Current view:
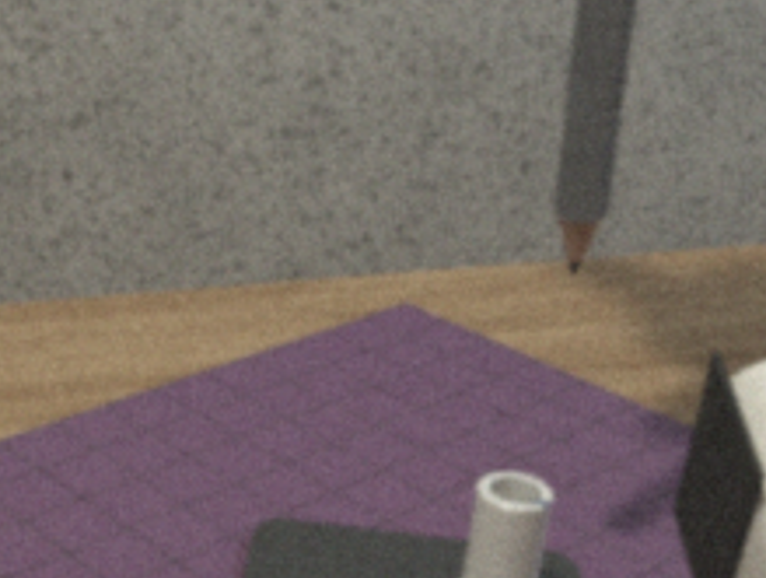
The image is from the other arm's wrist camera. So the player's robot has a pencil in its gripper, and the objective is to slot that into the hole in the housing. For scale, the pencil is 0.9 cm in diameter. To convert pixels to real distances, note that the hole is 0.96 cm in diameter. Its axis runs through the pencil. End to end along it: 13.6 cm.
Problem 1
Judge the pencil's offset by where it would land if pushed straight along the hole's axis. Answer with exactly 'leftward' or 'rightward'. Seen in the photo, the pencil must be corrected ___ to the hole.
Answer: leftward
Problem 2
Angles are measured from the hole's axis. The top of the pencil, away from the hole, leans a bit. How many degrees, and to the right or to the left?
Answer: 3° to the left
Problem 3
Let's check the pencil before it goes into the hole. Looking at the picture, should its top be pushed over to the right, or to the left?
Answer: Right
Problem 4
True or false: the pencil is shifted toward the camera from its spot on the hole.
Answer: False
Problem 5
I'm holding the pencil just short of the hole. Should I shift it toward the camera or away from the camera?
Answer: I should shift it toward the camera.
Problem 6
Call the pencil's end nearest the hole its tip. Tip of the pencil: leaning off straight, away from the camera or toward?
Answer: Away
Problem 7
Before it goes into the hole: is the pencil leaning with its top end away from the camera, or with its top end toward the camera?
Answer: toward
